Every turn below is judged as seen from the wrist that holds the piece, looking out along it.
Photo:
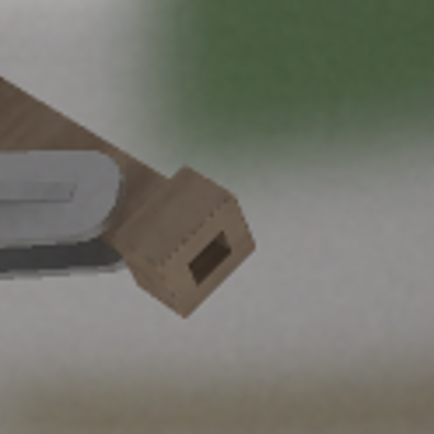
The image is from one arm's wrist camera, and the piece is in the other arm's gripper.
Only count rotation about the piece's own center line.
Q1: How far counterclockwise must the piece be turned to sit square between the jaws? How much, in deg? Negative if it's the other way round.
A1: -11
